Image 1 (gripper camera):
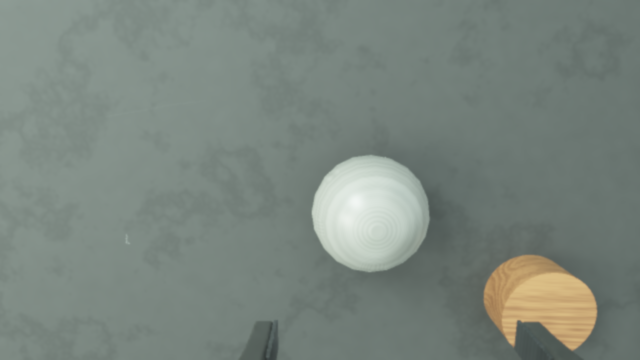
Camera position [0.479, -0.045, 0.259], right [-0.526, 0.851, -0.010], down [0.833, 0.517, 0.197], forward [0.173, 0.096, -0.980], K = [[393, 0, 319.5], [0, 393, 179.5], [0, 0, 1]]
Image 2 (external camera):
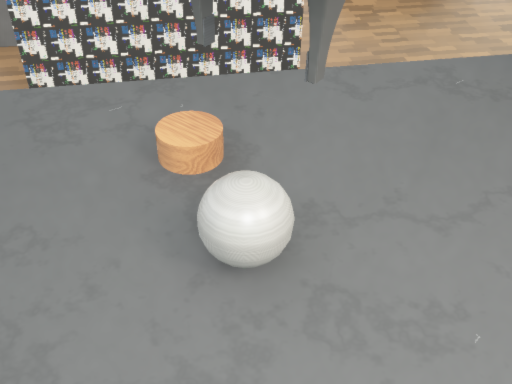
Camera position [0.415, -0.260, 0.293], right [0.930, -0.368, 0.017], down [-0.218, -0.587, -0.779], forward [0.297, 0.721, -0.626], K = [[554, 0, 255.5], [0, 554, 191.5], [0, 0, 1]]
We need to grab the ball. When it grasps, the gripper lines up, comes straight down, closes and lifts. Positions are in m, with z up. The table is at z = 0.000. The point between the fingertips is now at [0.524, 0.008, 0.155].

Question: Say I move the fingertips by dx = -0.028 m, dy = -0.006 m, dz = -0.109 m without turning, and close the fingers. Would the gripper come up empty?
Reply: Yes.
